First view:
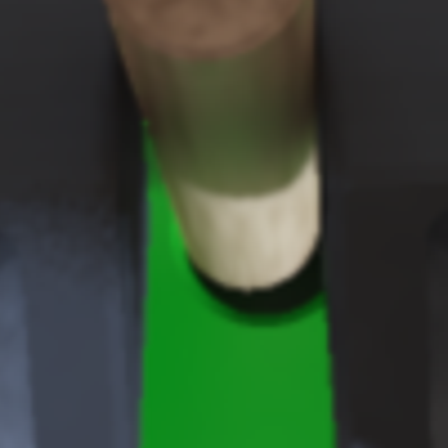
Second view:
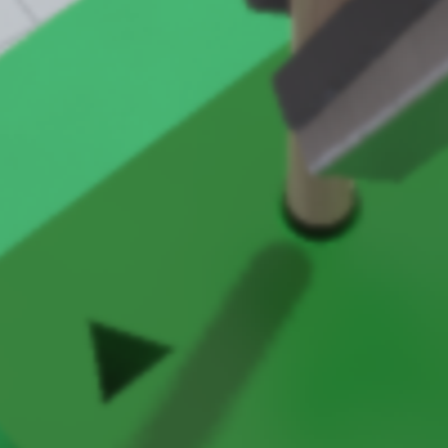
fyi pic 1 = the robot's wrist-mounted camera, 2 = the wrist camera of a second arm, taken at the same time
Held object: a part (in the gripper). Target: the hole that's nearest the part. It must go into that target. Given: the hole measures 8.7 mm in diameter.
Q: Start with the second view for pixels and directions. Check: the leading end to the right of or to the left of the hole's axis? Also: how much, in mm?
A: 0 mm

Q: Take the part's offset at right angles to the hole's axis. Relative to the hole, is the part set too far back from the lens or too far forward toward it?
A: Too far forward toward the lens, 1 mm.
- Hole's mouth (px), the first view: [264, 232]
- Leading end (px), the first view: [249, 219]
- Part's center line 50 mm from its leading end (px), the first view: [215, 18]
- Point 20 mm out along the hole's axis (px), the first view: [256, 172]
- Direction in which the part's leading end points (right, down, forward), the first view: [0.00, 0.27, 0.96]
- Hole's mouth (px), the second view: [318, 205]
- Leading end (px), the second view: [319, 196]
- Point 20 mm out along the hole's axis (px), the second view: [323, 120]
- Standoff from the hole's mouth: 4 mm
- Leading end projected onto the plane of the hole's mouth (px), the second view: [318, 211]
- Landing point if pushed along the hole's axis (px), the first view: [251, 229]
